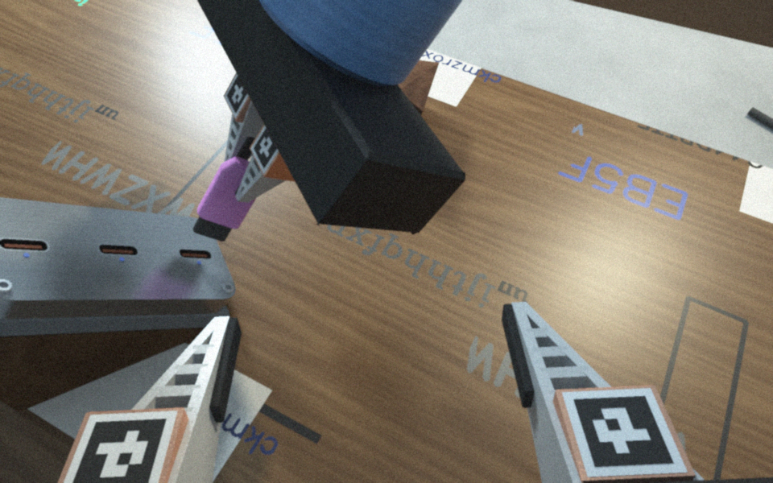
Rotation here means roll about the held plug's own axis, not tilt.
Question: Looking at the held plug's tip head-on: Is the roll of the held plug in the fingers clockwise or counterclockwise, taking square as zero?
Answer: counterclockwise

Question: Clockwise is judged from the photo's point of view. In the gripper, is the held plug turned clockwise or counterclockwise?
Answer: clockwise

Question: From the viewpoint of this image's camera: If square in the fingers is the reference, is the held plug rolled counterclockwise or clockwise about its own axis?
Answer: clockwise
